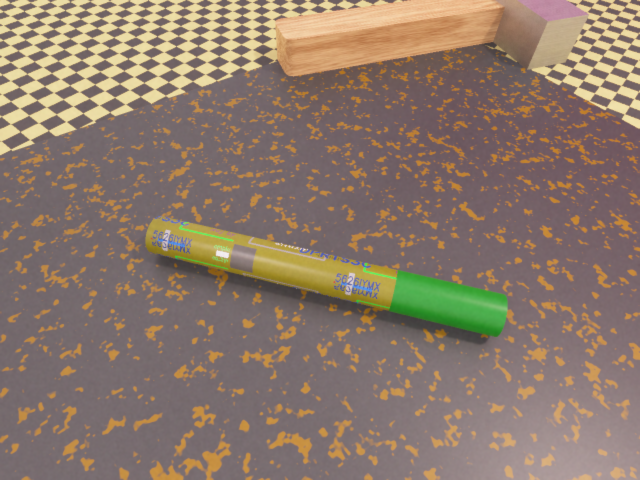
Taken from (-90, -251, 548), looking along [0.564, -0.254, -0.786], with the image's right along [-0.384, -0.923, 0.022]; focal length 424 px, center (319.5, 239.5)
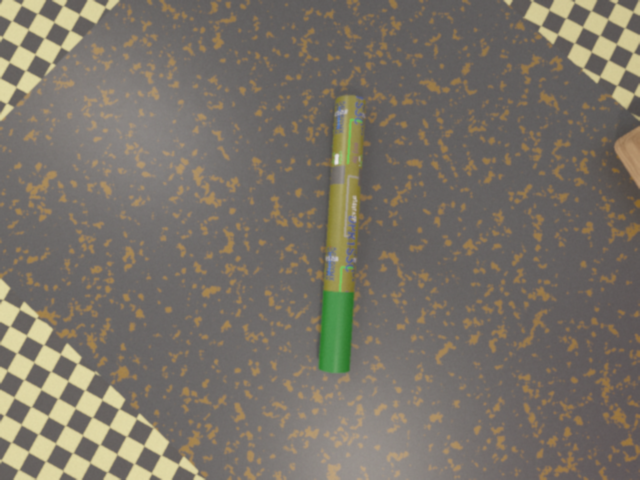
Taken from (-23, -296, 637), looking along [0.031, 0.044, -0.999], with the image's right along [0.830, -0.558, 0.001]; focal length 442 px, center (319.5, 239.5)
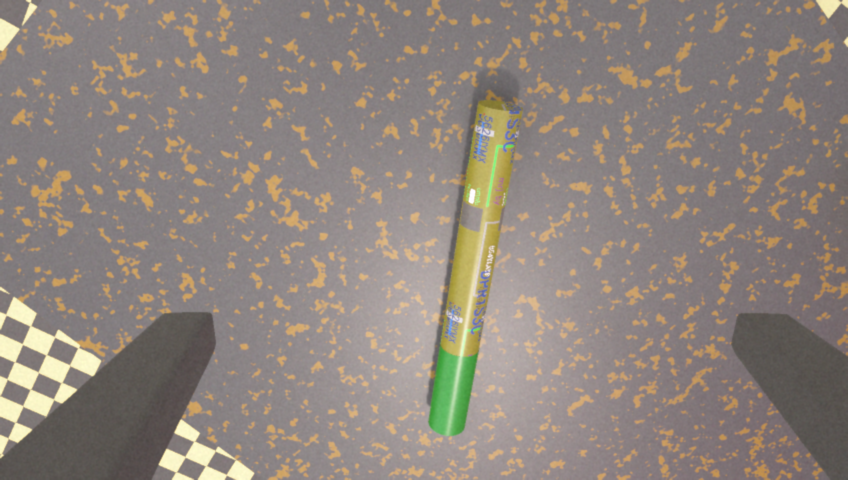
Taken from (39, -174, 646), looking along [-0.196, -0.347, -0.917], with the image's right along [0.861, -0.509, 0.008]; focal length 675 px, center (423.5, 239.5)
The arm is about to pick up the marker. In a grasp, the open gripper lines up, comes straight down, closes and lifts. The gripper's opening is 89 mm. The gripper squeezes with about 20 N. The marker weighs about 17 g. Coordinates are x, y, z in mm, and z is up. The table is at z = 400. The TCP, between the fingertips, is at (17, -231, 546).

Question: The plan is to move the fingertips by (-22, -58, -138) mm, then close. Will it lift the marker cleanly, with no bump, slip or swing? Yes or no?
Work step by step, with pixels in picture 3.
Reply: Open fingertips: (358, 280) and (583, 280)
Their height above the table: 8 mm
Way in: clear.
The fingers overlap it by 9 mm from their tips.
Width at the pads: 16 mm
Once gripped, the pads press on it about 5° from head-on.
Weight: about 17 g
Center of mass: (470, 281), 0 mm horizontally from the middle of where it's gripped
The pads can hold that.
Answer: Yes
